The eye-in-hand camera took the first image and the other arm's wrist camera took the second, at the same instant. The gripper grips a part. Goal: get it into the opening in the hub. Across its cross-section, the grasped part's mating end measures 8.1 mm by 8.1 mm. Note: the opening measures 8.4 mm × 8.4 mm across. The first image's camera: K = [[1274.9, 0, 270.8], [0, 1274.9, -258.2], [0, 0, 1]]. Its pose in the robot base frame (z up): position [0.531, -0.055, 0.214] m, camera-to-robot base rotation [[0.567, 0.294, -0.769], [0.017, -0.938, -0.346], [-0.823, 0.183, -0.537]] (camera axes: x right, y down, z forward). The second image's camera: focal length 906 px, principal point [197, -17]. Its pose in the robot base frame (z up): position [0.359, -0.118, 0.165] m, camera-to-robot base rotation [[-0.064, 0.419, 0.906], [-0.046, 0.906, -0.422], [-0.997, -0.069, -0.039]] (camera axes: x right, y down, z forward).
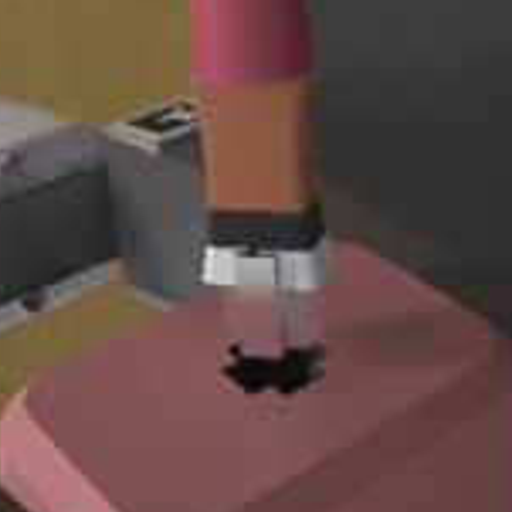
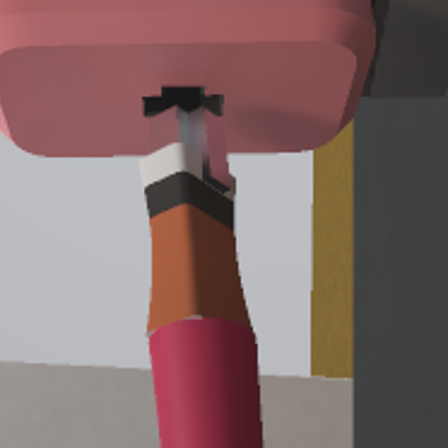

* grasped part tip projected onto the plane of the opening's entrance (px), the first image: [276, 361]
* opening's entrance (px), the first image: [275, 361]
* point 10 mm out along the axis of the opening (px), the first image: [270, 259]

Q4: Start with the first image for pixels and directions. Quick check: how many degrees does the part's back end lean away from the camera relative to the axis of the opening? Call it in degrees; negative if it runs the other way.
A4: 7
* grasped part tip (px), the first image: [274, 335]
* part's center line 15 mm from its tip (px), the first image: [261, 171]
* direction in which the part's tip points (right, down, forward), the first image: [0.08, 1.00, 0.02]

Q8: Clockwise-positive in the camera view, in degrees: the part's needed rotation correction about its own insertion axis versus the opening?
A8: 36°
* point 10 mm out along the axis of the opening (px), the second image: [185, 188]
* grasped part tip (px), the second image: [184, 126]
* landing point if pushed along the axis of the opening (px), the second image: [183, 106]
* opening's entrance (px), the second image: [183, 106]

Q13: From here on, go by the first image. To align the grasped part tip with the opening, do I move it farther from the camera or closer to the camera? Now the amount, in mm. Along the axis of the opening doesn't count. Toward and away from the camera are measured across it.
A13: 0 mm
